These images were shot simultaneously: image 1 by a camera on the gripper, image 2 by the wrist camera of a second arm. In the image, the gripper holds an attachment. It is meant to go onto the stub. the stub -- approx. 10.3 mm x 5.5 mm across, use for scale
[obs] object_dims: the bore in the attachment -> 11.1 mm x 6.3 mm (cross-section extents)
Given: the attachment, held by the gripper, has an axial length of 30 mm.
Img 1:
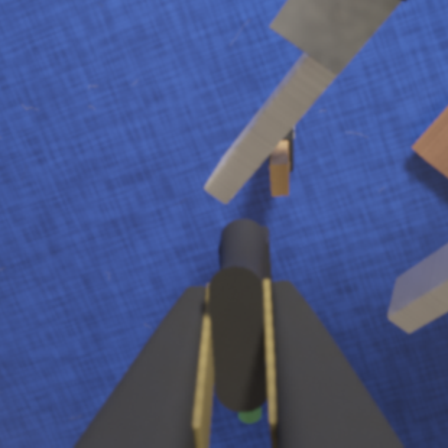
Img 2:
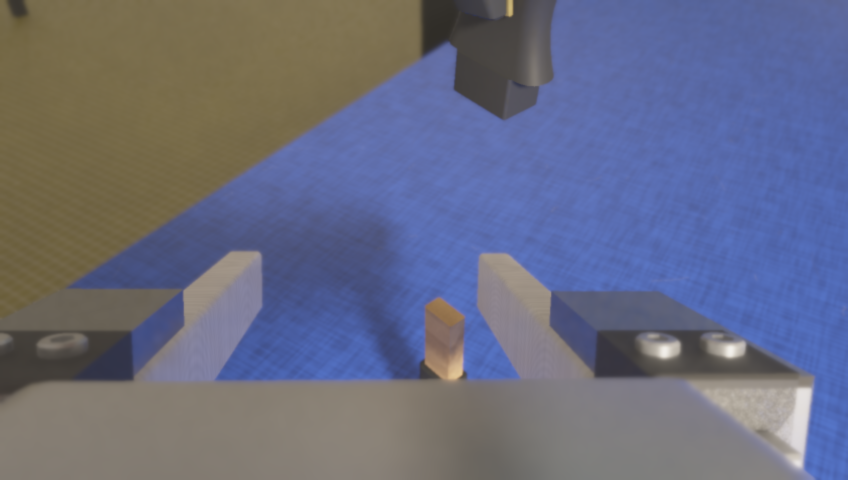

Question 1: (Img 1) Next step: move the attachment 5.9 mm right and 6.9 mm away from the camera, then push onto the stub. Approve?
No. Swing the attachment's tail end 6° away from the camera, pivoting on its leading end. Then make that move, and guide it straight on.
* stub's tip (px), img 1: (279, 180)
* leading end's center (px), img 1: (247, 260)
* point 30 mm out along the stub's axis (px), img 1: (277, 224)
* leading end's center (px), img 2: (494, 97)
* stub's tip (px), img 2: (444, 311)
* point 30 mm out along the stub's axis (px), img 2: (447, 219)
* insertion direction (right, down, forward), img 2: [0.00, 0.79, 0.62]
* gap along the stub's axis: 62.2 mm
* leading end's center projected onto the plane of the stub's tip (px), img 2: (478, 318)
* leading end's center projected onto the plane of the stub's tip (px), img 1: (262, 157)
